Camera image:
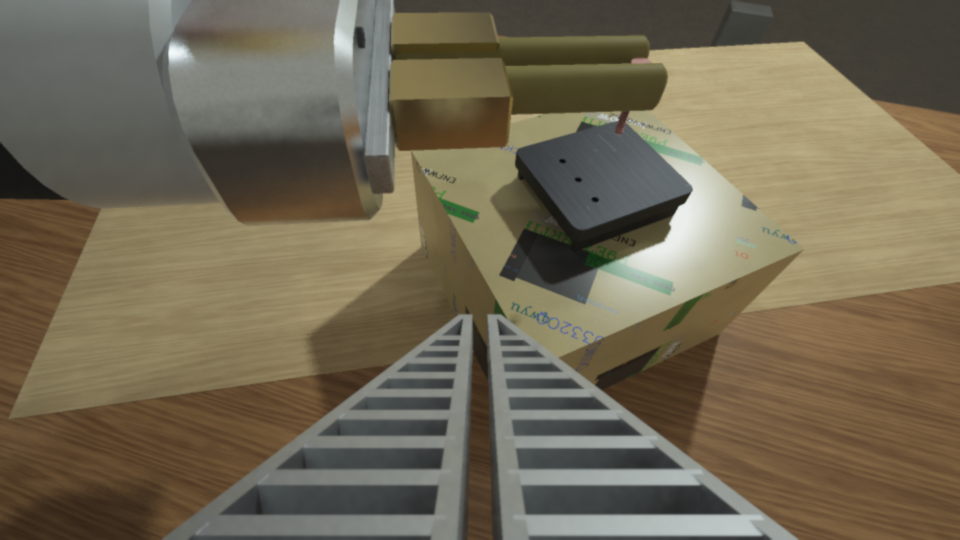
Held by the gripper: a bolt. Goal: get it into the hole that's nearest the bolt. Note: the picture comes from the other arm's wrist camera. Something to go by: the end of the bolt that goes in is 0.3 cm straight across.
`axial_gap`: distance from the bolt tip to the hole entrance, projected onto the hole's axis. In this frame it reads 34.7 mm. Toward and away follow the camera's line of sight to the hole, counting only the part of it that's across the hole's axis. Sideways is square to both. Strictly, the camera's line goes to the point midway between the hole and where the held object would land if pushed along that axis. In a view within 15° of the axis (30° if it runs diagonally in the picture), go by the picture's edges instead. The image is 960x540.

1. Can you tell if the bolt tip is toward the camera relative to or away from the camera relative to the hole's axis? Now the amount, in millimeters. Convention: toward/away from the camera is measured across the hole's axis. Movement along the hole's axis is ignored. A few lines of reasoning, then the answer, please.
Tip at (618, 132), hole at (595, 199)
Gap along the axis ≈ 34.7 mm
Pushed straight in, it lands at (595, 199)
Its miss has a component of 0.0 px toward the camera
Scale that way ≈ 1.6 px/mm
Offset = 0.0 / 1.6 = 0.0 mm
Answer: 0.0 mm
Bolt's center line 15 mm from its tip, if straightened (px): (631, 95)
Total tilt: 0°
